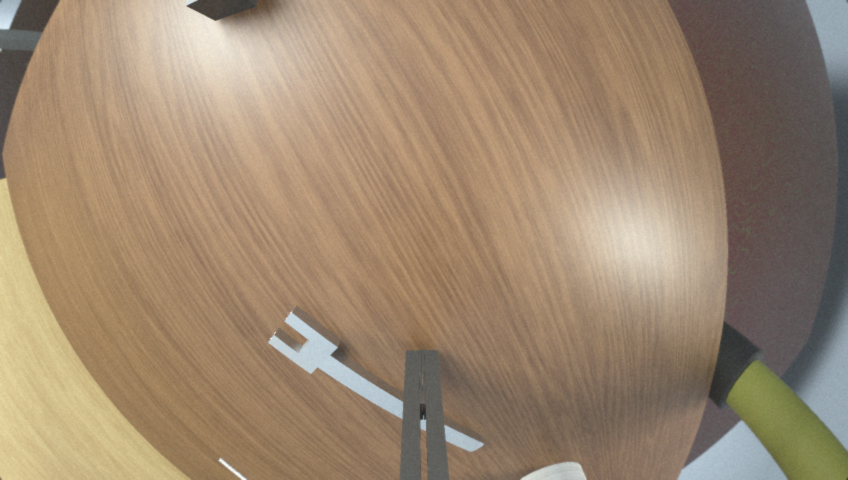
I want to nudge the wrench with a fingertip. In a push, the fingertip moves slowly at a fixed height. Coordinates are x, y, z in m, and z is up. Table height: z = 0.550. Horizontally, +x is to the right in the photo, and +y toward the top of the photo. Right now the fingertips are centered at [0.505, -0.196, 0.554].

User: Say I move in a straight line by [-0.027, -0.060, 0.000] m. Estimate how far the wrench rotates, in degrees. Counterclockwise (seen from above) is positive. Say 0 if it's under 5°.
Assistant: -21

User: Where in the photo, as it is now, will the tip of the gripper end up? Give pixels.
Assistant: [383, 421]

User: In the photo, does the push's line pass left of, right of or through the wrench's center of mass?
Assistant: Right of it
